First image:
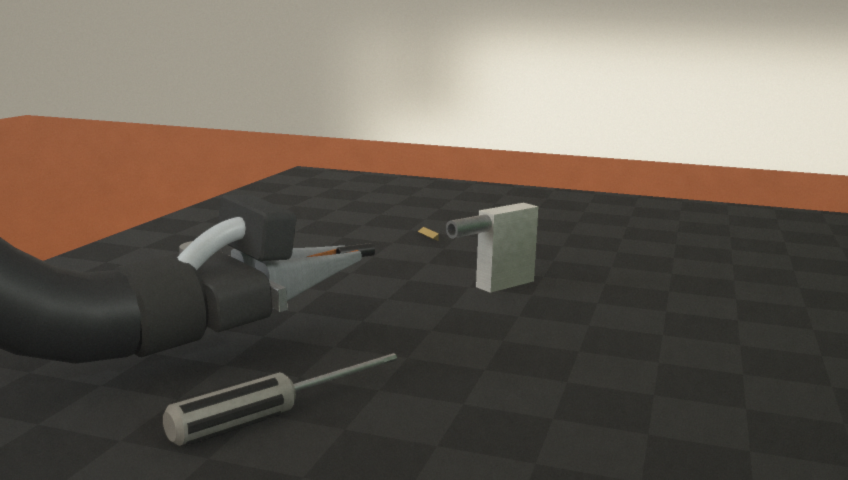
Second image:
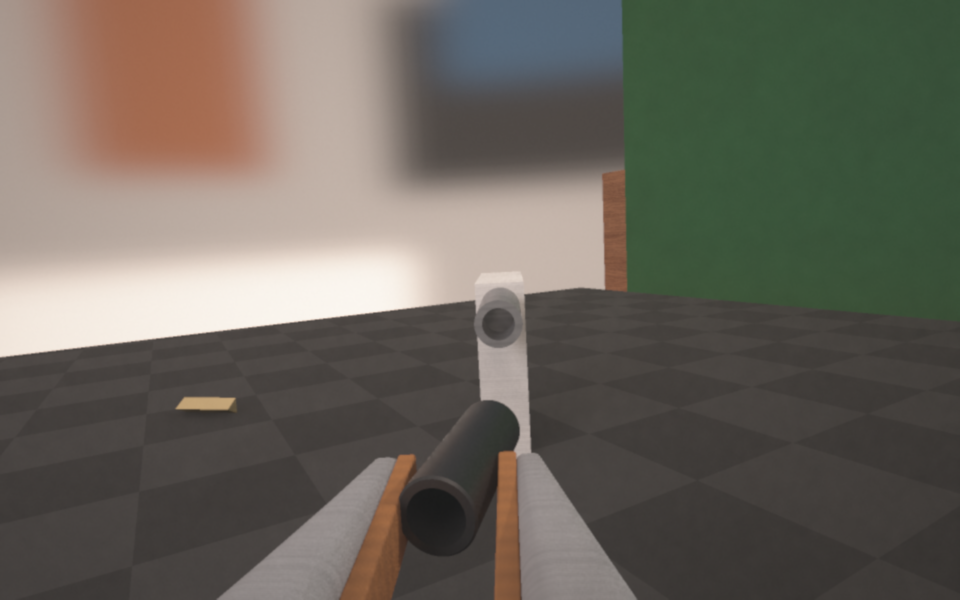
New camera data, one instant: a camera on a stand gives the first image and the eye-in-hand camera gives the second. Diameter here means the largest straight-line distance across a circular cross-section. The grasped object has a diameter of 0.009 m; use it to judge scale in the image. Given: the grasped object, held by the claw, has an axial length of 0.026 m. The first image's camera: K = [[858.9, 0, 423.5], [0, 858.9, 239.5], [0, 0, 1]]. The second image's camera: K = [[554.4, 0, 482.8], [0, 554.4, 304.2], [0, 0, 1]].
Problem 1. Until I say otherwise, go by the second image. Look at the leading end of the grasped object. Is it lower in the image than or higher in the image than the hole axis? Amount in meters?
0.0034 m lower
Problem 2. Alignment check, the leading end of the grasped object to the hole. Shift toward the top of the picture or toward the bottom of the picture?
Up
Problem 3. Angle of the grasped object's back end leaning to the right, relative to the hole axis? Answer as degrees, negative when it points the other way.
-10.8
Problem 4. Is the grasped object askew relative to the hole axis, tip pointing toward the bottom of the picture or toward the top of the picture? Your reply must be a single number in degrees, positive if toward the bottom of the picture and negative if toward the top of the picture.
-0.7
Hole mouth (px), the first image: [451, 229]
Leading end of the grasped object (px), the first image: [372, 249]
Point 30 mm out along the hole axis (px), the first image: [421, 235]
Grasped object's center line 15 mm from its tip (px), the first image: [352, 251]
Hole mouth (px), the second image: [498, 324]
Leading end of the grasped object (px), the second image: [490, 429]
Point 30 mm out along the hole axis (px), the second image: [496, 346]
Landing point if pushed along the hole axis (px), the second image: [498, 336]
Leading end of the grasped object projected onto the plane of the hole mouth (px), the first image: [451, 233]
